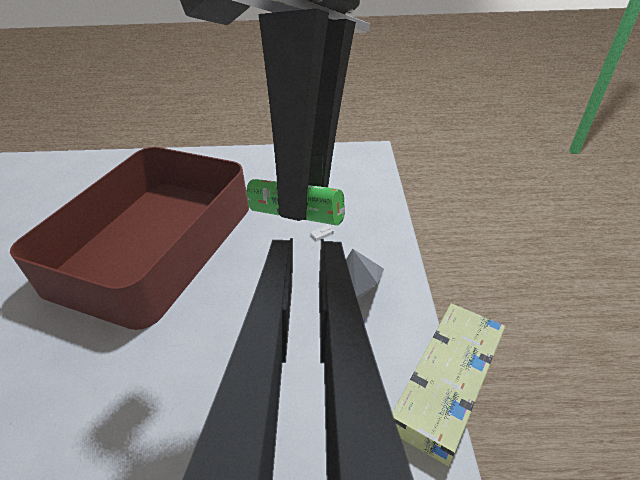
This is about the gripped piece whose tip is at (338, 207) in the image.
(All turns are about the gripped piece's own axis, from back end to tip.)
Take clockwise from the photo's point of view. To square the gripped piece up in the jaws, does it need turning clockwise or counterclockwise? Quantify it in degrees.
clockwise, 8.4 degrees
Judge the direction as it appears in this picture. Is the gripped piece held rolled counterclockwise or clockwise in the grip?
counterclockwise
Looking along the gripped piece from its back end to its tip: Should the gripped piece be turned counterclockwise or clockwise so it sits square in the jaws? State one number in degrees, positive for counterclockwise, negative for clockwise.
8.4
